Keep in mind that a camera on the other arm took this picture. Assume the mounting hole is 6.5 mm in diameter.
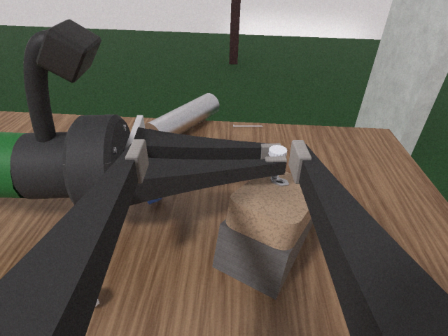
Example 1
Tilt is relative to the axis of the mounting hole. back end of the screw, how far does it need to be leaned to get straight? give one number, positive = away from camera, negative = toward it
+15°

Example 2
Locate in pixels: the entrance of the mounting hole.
(279, 181)

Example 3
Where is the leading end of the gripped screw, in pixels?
(274, 178)

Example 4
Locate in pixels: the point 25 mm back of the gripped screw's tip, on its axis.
(277, 153)

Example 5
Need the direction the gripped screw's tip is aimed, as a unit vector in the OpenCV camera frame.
[0.00, 0.82, 0.57]

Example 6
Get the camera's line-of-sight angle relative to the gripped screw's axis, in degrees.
53°

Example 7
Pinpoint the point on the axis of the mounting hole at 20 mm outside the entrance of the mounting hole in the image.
(285, 159)

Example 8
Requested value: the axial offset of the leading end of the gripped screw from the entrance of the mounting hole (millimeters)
0.9 mm

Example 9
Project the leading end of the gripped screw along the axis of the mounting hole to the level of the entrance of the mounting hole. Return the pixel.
(274, 179)

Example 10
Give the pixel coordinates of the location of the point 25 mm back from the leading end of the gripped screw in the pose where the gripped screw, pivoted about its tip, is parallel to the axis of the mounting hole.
(281, 151)

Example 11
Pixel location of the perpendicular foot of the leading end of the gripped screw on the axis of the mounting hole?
(280, 180)
